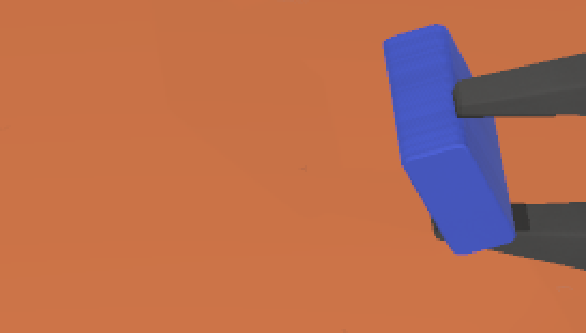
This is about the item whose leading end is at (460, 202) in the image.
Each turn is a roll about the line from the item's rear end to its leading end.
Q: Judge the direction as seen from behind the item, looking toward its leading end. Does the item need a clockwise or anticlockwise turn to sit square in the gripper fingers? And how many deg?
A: anticlockwise, 24.6°
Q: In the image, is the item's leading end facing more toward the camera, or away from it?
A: toward
